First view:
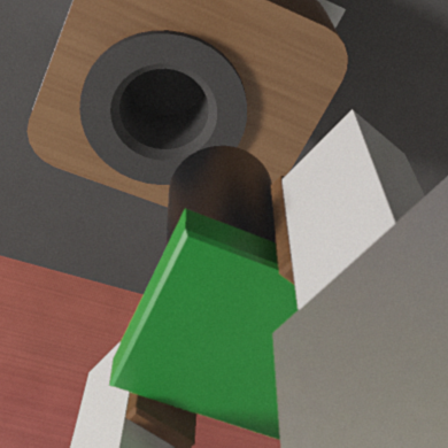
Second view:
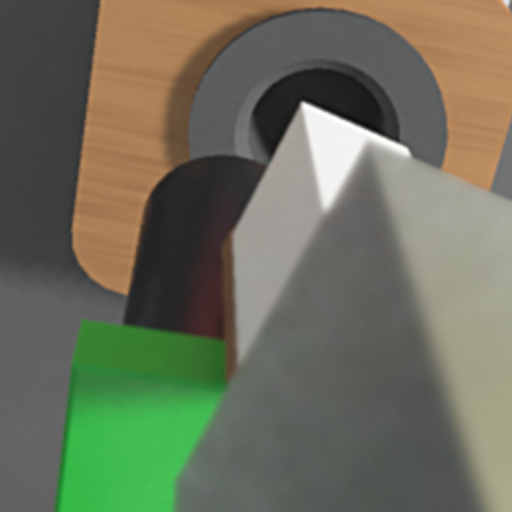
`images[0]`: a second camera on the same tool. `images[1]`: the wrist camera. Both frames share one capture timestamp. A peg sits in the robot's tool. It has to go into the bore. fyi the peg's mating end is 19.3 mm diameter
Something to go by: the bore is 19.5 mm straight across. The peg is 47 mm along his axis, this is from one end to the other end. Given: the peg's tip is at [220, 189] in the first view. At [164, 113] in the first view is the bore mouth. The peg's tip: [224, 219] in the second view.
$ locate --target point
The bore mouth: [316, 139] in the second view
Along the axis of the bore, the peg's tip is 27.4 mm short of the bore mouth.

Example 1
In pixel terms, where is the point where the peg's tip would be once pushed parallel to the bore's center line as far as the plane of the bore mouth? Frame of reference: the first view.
[214, 124]

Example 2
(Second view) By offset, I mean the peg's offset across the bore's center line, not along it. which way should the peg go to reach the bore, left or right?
right

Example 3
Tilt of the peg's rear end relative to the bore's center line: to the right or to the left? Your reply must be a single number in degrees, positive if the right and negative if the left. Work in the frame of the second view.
2

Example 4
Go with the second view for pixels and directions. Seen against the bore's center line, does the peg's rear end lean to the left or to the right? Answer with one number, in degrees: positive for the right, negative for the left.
2

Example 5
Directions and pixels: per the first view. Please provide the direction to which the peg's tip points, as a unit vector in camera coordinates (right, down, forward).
[-0.06, -0.40, 0.91]

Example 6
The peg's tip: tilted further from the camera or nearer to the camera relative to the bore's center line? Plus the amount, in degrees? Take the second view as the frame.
nearer, 6°

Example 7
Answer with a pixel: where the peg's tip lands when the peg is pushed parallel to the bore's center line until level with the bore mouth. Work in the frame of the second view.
[236, 139]

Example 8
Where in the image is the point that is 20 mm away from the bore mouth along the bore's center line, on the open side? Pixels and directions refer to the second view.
[318, 195]

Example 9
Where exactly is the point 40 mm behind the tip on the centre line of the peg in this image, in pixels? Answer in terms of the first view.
[233, 313]

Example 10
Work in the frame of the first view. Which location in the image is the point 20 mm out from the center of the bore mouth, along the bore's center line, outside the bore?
[161, 158]

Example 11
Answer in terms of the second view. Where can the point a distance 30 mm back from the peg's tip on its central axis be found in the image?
[214, 377]
